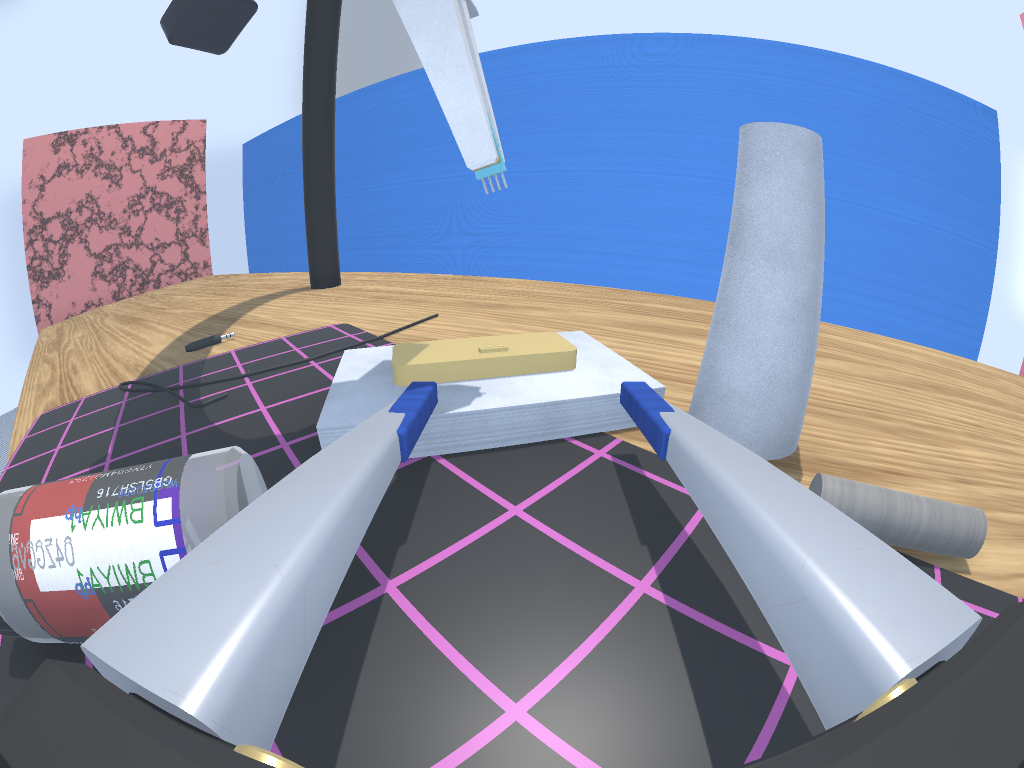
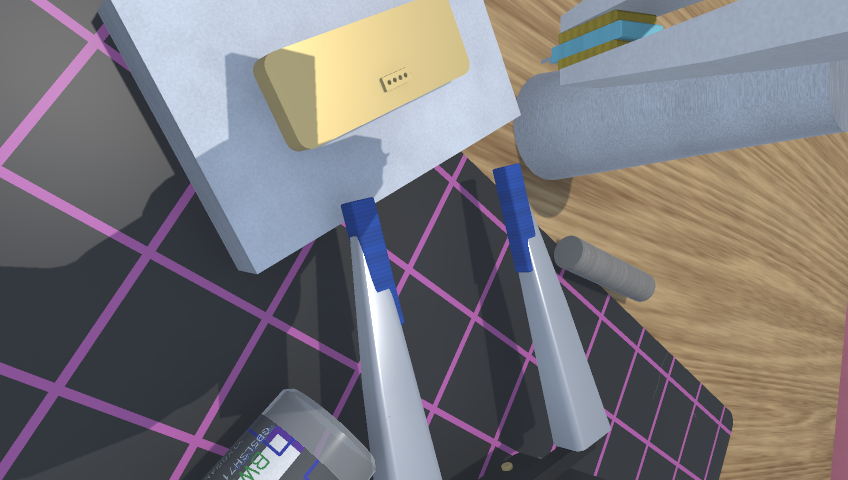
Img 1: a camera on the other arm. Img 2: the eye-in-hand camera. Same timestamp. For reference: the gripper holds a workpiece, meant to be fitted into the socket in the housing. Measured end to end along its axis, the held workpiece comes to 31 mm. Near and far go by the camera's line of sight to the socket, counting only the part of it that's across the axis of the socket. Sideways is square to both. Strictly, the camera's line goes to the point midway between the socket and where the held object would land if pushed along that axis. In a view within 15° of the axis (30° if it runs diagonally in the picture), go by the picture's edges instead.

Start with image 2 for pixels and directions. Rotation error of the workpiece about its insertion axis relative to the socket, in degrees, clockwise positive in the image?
+26

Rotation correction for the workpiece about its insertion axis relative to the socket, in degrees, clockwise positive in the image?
-26
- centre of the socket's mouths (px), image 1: (493, 346)

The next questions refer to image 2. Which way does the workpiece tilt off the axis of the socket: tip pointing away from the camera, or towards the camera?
away

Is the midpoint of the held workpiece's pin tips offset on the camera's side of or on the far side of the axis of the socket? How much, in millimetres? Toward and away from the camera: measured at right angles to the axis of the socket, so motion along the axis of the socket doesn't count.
far side, 0.9 mm

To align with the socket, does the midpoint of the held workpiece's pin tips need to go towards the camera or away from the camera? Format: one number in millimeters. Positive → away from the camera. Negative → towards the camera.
-0.9
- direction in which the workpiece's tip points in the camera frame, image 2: [-0.37, -0.07, 0.93]
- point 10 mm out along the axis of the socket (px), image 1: (493, 324)
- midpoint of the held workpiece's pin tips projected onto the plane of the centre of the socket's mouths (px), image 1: (497, 353)

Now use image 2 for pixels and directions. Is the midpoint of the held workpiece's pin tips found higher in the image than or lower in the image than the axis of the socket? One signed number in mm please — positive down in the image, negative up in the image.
8.5
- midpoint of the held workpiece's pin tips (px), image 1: (496, 190)
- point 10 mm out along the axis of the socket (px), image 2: (415, 72)
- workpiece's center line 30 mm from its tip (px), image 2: (638, 32)
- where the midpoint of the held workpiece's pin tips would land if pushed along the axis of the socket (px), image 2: (406, 102)
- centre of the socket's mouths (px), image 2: (397, 78)

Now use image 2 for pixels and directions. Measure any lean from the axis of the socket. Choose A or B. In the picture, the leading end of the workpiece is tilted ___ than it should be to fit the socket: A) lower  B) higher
A

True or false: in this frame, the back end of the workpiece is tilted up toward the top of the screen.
True
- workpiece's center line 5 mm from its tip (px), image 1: (493, 178)
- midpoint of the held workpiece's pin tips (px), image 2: (555, 63)

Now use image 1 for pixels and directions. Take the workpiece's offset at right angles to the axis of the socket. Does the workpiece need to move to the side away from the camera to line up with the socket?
Yes

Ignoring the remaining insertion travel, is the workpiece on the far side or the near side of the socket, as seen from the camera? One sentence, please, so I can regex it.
It is on the near side.
